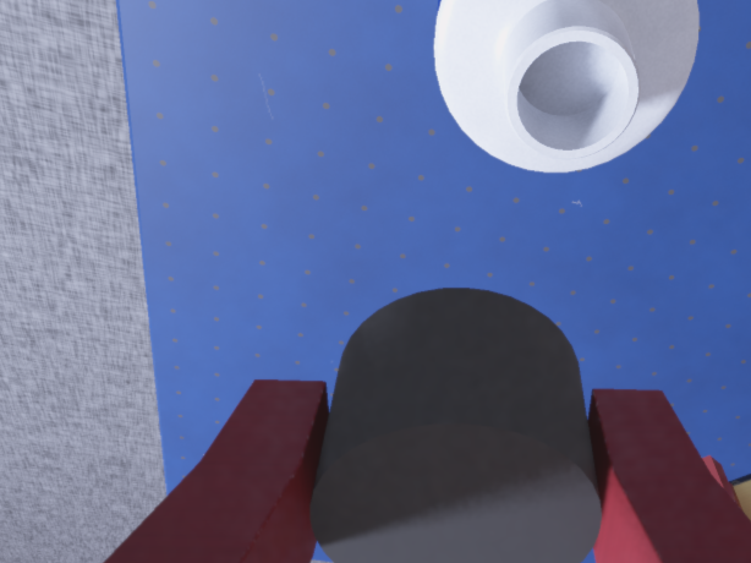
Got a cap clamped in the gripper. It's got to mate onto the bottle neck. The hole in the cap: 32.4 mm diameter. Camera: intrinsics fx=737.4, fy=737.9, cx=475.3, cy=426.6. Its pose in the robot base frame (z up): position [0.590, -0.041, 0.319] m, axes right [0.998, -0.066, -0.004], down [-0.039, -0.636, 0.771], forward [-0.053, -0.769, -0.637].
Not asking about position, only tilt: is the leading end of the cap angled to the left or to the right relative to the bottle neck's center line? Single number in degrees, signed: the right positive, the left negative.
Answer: -1
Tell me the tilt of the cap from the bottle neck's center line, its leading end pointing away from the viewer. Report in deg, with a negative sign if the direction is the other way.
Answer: 6
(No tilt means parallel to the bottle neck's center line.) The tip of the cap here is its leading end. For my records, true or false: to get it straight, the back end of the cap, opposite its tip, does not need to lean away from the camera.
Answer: False
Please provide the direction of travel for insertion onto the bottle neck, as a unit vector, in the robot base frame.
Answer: [0.00, 0.00, -1.00]
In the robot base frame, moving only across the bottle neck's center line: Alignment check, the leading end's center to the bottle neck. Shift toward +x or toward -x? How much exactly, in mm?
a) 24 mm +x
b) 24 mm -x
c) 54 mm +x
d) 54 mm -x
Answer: a
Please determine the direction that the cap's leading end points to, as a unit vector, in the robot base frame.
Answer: [-0.01, -0.10, -0.99]
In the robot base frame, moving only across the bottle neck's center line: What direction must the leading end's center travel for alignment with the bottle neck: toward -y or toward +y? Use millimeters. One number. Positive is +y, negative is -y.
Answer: 0
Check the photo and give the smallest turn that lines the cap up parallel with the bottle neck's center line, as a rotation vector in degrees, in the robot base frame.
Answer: [6, -1, 0]
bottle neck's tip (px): (572, 98)
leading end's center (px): (459, 387)
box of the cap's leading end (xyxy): [338, 286, 580, 468]
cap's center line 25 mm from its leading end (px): (456, 518)
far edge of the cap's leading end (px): (473, 468)
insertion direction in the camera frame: [0.00, -0.77, 0.64]
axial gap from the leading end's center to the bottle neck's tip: 87 mm
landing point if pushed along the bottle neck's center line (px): (466, 104)
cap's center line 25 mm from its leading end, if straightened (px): (456, 530)
